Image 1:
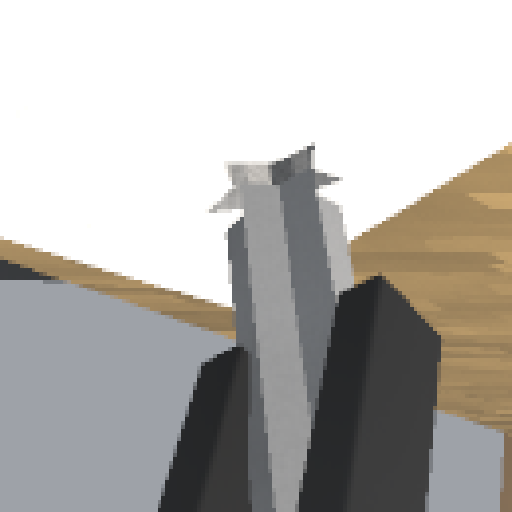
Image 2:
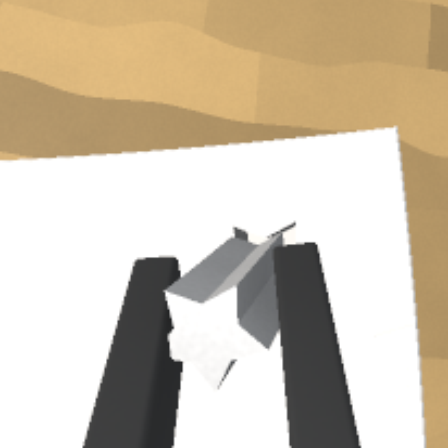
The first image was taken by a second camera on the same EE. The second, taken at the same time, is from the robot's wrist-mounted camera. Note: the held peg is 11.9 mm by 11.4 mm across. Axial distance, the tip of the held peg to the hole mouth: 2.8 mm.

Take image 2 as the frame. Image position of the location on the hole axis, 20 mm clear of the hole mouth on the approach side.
(252, 274)
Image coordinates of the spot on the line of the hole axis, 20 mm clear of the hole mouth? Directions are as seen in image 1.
(306, 382)
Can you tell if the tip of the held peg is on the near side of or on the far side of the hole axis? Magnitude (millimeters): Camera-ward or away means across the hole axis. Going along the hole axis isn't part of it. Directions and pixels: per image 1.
0.4 mm to the near side
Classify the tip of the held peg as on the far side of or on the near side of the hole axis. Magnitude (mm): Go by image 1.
0.4 mm to the near side
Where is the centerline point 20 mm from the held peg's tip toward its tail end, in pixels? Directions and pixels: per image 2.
(232, 304)
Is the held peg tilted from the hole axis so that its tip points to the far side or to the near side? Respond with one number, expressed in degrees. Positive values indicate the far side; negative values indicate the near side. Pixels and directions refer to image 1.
+11
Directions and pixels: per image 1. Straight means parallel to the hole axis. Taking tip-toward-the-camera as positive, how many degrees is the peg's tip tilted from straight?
-11 degrees
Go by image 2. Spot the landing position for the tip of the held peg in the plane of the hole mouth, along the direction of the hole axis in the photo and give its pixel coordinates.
(263, 267)
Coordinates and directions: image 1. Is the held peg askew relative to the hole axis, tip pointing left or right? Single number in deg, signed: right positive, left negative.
+1
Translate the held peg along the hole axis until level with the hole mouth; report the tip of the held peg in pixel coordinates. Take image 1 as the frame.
(277, 182)
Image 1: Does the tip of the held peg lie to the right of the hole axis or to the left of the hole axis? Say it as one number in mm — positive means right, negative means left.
+0.5
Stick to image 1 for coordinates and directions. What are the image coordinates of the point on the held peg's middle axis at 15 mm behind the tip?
(300, 341)
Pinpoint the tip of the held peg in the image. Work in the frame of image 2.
(261, 268)
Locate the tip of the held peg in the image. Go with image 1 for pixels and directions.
(282, 206)
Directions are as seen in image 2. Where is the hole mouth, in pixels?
(267, 266)
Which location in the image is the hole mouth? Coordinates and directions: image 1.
(273, 184)
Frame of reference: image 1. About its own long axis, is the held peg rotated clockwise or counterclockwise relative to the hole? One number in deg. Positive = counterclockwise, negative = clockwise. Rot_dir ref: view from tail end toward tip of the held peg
+2
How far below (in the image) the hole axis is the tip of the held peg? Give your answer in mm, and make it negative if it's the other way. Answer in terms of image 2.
+0.1
